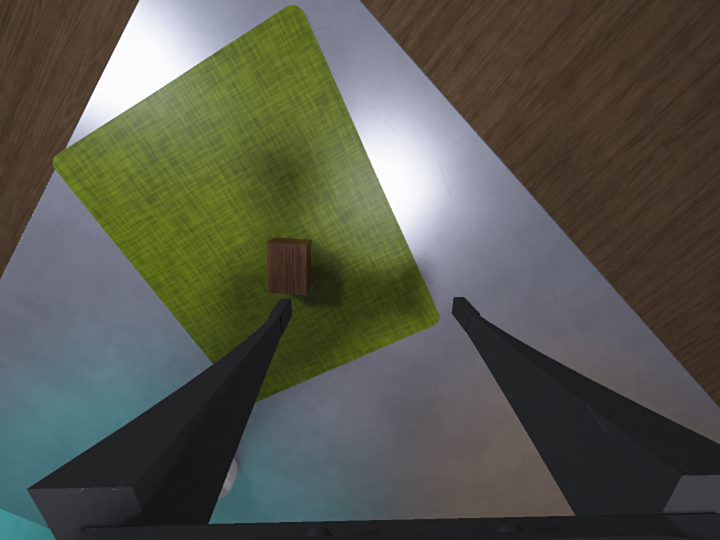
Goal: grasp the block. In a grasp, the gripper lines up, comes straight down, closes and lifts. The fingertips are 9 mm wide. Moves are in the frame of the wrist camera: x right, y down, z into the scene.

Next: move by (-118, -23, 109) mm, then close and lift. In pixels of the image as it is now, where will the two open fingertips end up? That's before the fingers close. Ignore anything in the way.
(206, 270) and (303, 269)

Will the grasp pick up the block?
No.
